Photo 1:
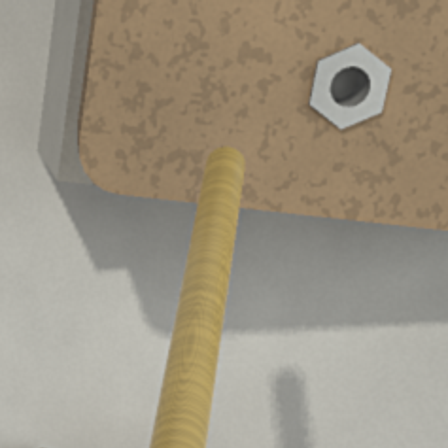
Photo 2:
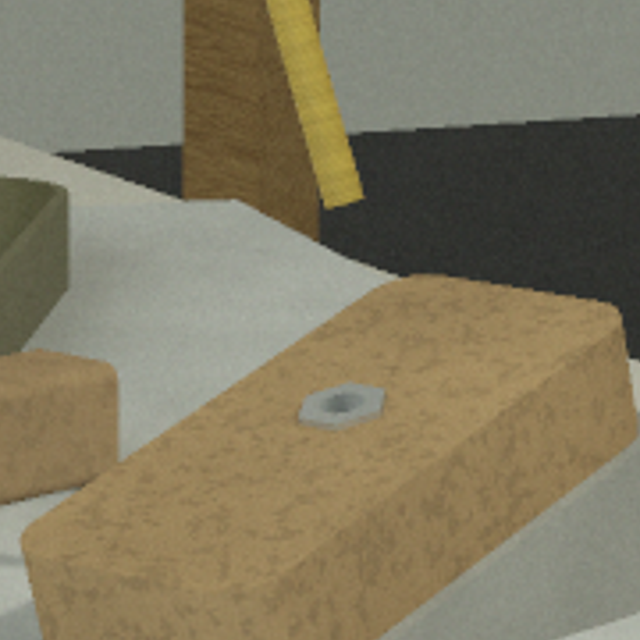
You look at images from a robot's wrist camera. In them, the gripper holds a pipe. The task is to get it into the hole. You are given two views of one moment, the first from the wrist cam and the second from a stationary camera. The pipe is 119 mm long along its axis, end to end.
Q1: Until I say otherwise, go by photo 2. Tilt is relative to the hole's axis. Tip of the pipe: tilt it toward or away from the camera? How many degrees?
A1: Away, 16.0°

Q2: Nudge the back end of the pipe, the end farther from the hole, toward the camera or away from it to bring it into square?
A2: Toward the camera

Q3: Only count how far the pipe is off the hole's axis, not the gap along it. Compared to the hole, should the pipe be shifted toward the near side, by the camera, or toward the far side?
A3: Toward the near side, 23.8 mm.

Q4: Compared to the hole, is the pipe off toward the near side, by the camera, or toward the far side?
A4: Toward the far side, 23.8 mm.

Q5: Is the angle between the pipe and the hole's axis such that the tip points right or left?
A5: right

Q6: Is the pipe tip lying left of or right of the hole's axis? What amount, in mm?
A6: right, 5.9 mm
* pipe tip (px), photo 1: x=225, y=165
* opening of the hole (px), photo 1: x=350, y=86
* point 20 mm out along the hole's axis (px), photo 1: x=378, y=102
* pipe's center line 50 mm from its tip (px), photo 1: x=198, y=326
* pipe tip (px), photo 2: x=344, y=201
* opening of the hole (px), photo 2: x=342, y=403
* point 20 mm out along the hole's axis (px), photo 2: x=318, y=279
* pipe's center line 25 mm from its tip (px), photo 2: x=298, y=38
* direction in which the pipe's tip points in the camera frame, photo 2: [0.25, 0.93, 0.27]
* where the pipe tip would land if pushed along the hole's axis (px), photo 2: x=368, y=331
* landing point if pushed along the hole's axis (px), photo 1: x=209, y=143
